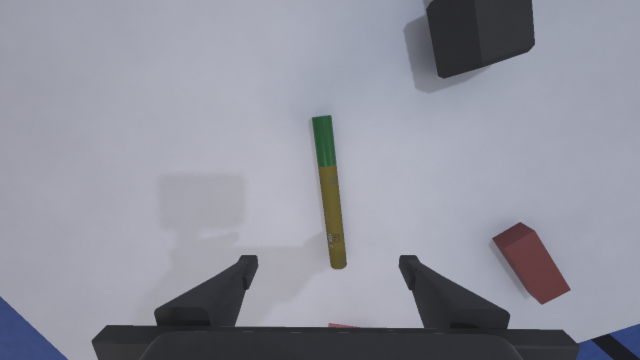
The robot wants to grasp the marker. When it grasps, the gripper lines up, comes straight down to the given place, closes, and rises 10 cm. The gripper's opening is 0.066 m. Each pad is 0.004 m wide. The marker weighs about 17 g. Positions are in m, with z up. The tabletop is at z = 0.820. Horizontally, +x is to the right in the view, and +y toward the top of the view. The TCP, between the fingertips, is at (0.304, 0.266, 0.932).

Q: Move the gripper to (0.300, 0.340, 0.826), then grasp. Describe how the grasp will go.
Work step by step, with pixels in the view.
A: Open fingertips: (282, 100) and (364, 99)
Their height above the table: 0.006 m
Way in: clear.
Between the pads: nothing. They close 0.009 m to the side of it.
Answer: The fingers miss it, and close on air.
